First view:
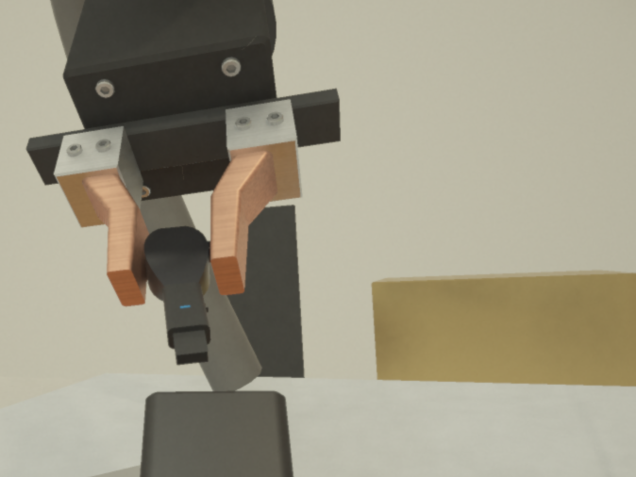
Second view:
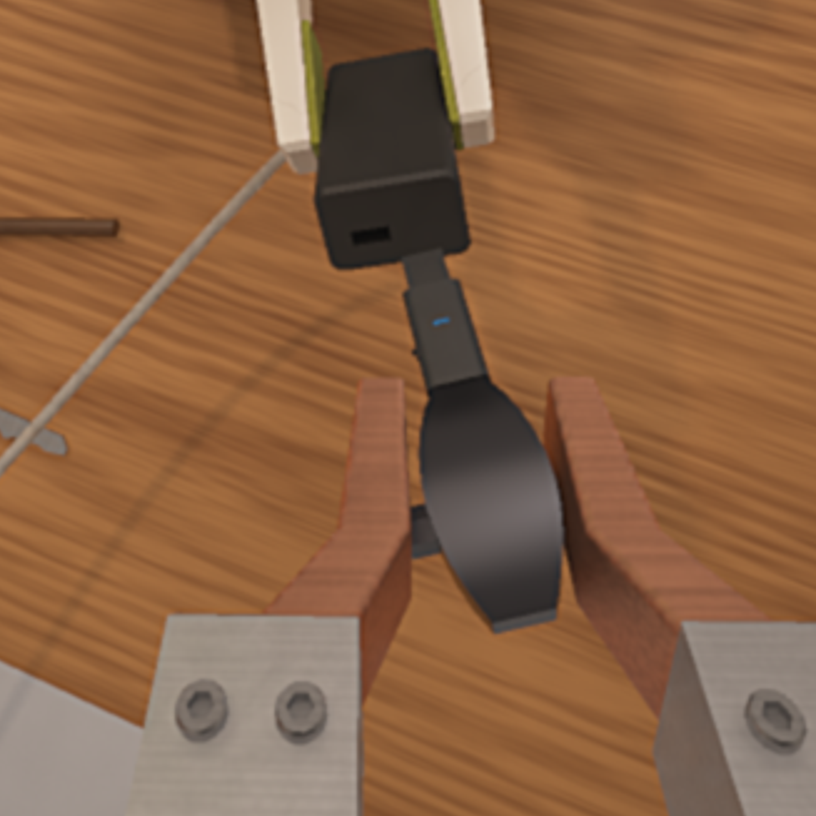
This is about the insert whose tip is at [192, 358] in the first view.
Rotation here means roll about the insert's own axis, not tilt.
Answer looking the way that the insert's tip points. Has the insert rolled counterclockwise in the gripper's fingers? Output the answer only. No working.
Yes

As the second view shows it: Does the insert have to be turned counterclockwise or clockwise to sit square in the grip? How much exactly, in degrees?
Clockwise, 7.9 degrees
